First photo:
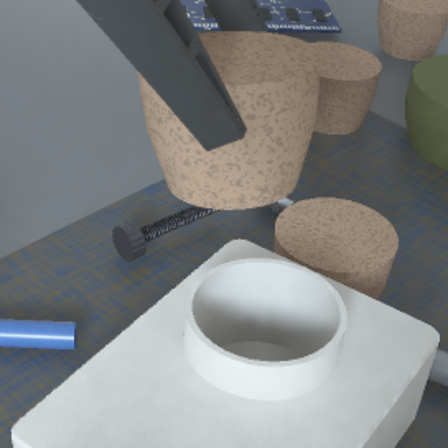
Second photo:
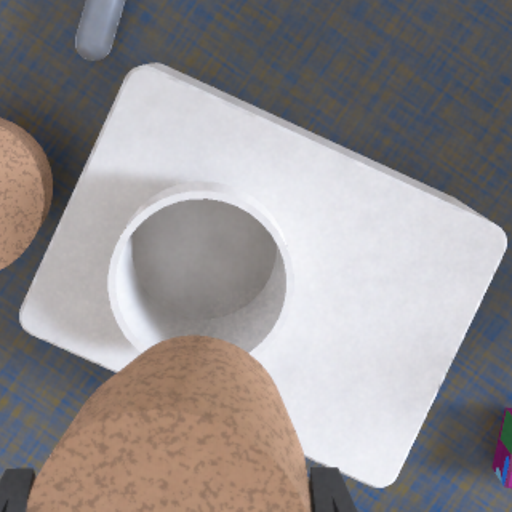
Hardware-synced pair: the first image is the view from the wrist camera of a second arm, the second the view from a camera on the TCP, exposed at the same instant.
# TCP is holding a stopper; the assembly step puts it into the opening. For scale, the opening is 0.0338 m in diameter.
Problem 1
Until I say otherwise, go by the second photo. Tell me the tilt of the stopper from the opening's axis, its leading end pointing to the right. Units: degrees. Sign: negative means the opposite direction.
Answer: +6
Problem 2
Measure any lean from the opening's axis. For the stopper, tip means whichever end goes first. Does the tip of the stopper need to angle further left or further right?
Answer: Further left
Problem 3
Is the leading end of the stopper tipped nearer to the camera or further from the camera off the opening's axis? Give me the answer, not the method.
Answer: nearer
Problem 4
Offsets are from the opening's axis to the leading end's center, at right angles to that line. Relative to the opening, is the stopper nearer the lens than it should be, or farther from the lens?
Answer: Farther
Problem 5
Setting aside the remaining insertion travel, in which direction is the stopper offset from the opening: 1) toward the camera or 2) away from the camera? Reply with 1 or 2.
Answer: 2
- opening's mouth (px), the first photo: x=266, y=308
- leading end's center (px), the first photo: x=232, y=180
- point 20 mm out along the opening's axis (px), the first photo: x=275, y=238
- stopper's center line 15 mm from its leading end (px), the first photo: x=230, y=111
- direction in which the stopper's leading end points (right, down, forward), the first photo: [0.04, 0.83, 0.55]
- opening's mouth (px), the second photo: x=201, y=283
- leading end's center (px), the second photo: x=199, y=414
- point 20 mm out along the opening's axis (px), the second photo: x=198, y=319
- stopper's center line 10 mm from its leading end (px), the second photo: x=188, y=456
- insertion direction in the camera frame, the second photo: [-0.01, -0.04, 1.00]
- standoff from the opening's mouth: 33.4 mm
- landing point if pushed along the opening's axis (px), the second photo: x=203, y=332
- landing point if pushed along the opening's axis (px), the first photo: x=222, y=303
